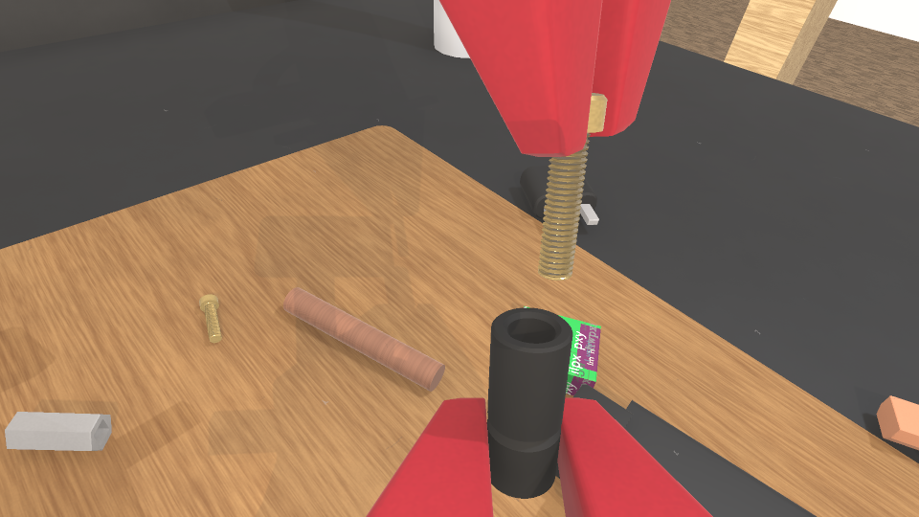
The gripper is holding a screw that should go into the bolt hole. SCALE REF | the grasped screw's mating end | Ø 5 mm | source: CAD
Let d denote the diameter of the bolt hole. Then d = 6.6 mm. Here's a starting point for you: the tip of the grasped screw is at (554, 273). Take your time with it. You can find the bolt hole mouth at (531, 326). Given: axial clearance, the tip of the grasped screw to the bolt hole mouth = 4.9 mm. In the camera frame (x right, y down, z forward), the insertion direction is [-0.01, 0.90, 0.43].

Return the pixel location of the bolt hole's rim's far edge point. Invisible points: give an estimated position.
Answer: (533, 314)

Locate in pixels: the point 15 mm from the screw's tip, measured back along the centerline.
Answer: (567, 169)

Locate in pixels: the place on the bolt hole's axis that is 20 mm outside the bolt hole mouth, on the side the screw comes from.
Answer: (543, 183)

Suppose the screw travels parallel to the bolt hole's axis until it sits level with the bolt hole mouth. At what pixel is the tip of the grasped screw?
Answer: (551, 303)

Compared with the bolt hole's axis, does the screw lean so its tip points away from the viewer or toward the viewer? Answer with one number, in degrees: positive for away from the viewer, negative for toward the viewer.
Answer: -4

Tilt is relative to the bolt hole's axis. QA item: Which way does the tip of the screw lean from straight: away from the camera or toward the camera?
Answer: The tip leans 4° toward the camera.

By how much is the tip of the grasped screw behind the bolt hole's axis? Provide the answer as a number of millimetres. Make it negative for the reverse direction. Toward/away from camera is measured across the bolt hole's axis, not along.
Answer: +7

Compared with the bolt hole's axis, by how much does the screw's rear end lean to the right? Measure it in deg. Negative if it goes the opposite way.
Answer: +1

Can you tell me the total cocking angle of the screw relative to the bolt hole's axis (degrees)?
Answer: 4°
